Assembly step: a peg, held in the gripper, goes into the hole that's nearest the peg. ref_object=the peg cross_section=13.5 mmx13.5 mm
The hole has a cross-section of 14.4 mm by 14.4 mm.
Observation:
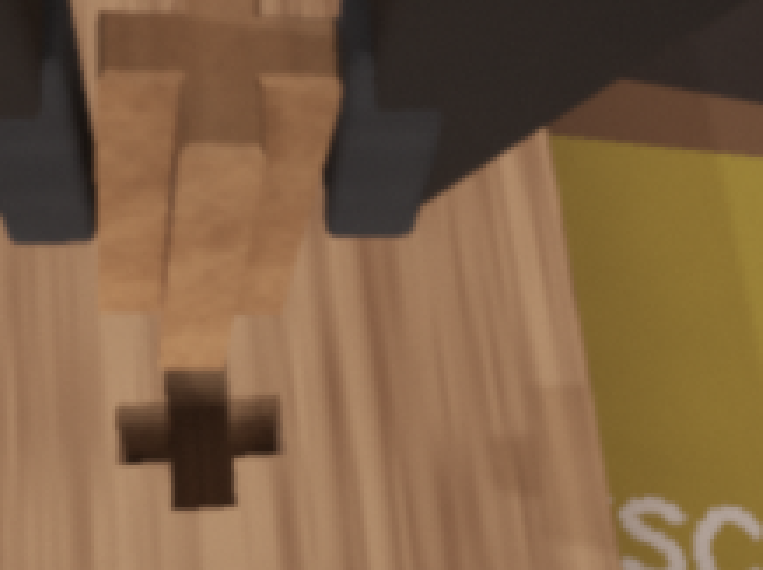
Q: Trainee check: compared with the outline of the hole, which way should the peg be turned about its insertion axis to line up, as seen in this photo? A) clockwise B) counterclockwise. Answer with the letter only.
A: B

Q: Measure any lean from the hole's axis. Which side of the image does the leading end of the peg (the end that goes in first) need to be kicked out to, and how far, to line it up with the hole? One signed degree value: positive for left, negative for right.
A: -5°

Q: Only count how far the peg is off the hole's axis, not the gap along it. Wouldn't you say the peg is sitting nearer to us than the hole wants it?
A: No
